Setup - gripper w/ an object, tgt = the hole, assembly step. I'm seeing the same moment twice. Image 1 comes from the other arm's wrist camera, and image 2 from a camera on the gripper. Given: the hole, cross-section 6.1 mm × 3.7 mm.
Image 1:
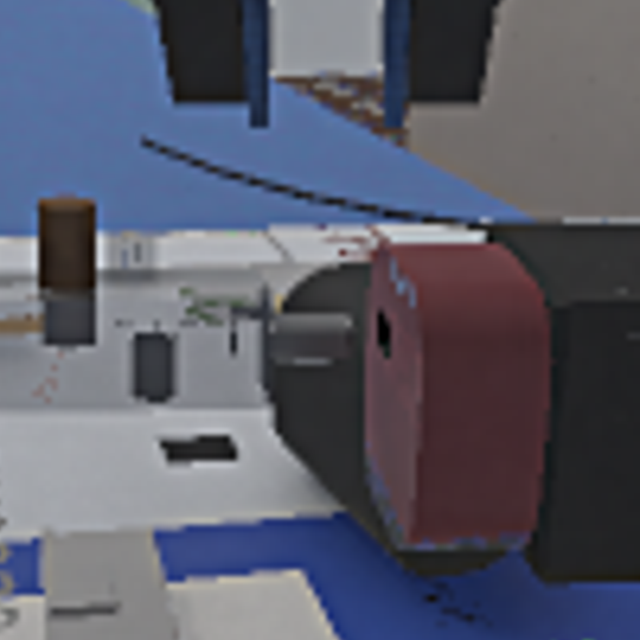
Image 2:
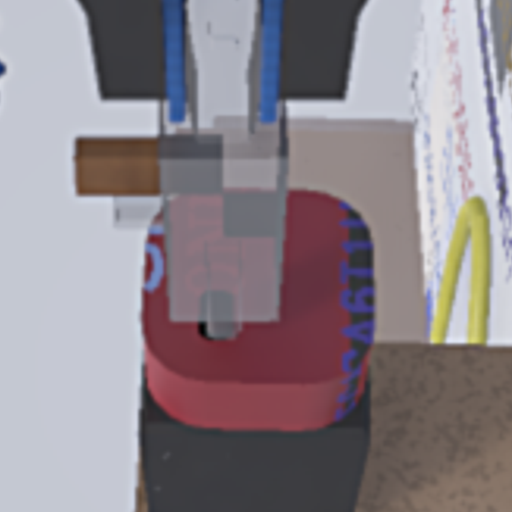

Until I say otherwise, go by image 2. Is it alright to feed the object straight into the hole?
Not yet. Roll the object 3 degrees clockwise, as seen from its tail end. Shift the object 1 mm left and 2 mm to the far side. Then slide it straight in.
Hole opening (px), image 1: (383, 333)
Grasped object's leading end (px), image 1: (349, 336)
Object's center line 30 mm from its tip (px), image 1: (17, 340)
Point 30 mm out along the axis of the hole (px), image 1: (48, 338)
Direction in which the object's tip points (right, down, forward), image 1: [0.99, -0.02, 0.15]
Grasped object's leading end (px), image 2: (223, 315)
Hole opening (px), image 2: (216, 314)
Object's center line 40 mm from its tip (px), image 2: (222, 46)
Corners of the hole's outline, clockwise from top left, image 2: (199, 289), (234, 290), (233, 340), (197, 339)
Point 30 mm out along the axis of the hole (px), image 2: (214, 134)
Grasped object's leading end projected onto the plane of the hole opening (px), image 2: (223, 329)
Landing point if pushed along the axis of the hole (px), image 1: (379, 336)
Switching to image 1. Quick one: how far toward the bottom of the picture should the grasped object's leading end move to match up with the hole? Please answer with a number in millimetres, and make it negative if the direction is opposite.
0
